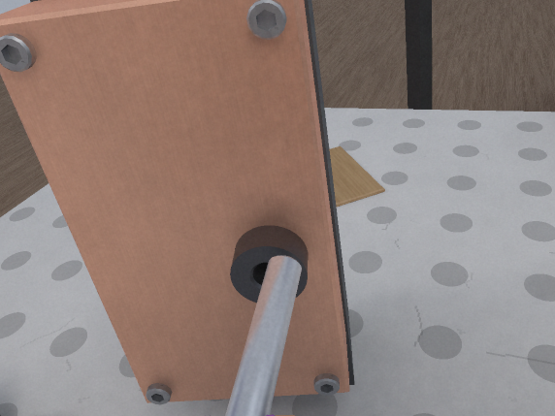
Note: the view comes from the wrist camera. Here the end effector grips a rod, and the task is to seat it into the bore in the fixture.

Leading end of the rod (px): (285,263)
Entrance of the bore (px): (268,276)
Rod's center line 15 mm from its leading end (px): (266,339)
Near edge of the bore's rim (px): (269,264)
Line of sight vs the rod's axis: 58 deg
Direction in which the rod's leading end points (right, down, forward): [0.20, -0.68, 0.70]
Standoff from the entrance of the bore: 3.7 mm
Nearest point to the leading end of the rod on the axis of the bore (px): (267,289)
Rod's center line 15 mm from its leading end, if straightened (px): (280,326)
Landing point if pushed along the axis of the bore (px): (286,250)
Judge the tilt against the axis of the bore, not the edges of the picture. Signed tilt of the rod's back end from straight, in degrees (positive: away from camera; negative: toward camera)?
+17°
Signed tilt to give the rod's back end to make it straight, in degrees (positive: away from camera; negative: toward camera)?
-17°
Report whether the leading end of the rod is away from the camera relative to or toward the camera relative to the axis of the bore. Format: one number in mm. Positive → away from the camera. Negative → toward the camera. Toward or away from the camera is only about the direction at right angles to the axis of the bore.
-7.1
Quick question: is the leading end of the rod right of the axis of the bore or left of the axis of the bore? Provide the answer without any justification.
Right
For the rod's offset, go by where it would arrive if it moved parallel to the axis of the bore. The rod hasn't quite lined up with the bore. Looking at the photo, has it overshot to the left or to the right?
It has overshot to the right.
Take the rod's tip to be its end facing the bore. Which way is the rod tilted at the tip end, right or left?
Right
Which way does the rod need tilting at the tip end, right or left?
Left
